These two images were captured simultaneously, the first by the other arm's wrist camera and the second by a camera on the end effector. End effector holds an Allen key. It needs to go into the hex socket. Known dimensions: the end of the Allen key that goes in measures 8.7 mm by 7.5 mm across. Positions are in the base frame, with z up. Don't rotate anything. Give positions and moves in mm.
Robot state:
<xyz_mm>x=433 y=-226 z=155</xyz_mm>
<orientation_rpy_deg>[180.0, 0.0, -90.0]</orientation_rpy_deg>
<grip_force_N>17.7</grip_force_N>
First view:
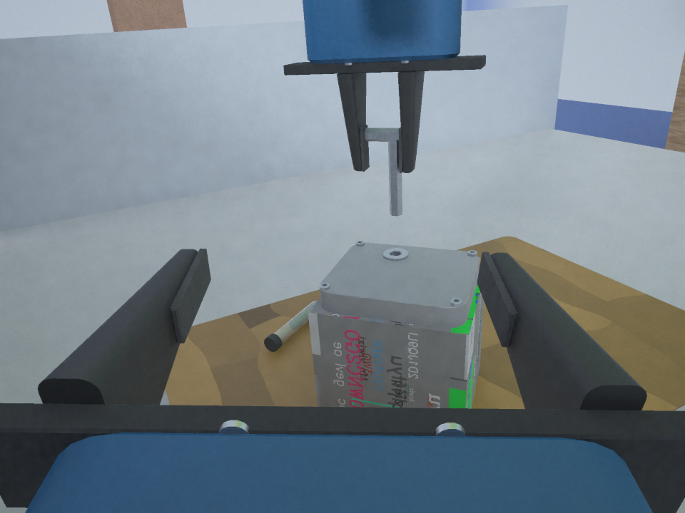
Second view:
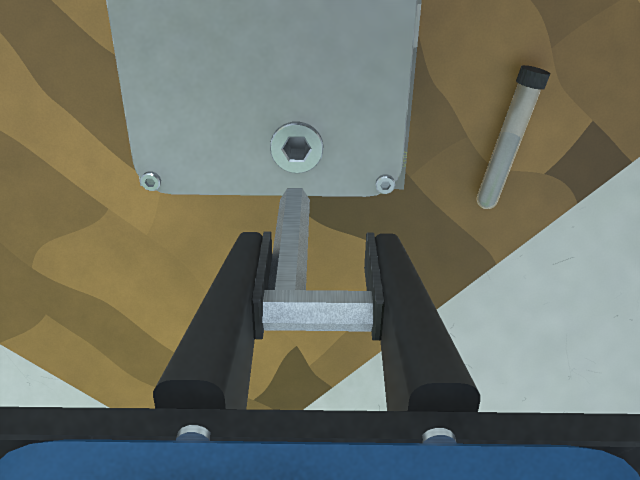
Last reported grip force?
17.7 N
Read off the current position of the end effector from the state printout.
x=433 y=-226 z=155
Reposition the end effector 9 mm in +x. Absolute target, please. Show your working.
Now at x=433 y=-226 z=155
Move by x=9 y=0 z=0
x: 433 + 9 = 442
y: -226 + 0 = -226
z: 155 + 0 = 155
So: x=442 y=-226 z=155
